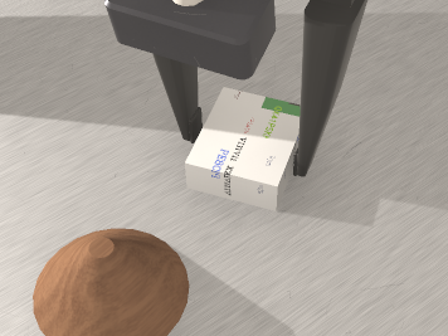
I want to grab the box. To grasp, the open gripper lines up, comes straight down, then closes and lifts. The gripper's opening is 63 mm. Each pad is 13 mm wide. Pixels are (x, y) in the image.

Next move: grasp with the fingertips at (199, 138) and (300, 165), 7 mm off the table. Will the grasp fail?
No
